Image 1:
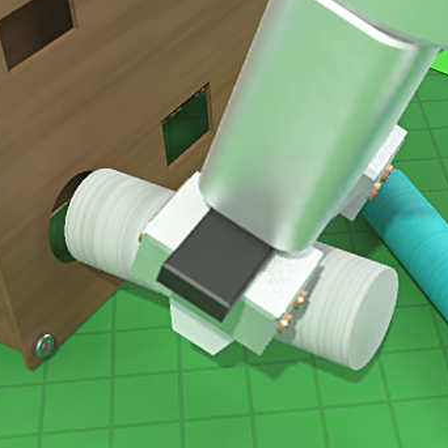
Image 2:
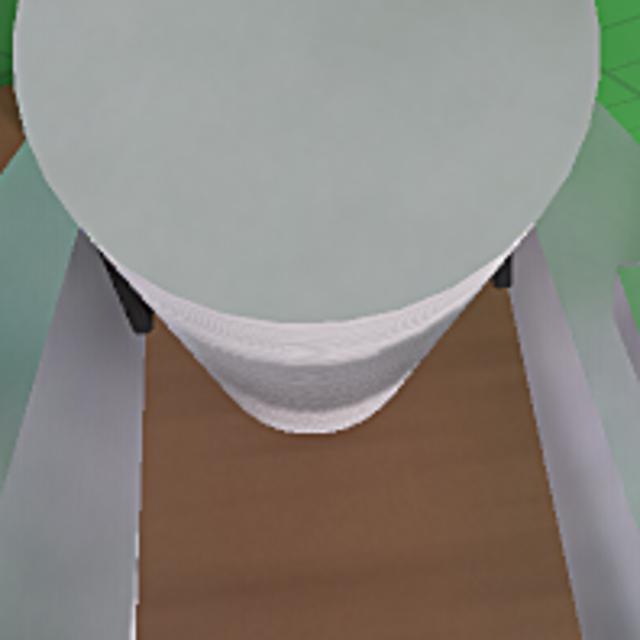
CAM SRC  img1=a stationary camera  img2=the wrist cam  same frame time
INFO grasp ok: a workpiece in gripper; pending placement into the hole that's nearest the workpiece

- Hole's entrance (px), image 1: (81, 218)
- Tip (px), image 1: (97, 216)
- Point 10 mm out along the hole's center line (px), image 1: (111, 229)
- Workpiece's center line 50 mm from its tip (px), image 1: (259, 276)
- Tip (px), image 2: (311, 309)
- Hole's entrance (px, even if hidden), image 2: (310, 293)
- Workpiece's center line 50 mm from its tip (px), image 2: (310, 198)
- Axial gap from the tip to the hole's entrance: 6 mm
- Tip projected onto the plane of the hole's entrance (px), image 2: (312, 317)
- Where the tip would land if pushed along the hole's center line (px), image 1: (79, 209)
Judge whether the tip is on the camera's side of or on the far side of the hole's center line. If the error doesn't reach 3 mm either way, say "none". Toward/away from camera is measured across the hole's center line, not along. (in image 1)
none
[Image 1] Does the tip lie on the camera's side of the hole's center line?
Yes
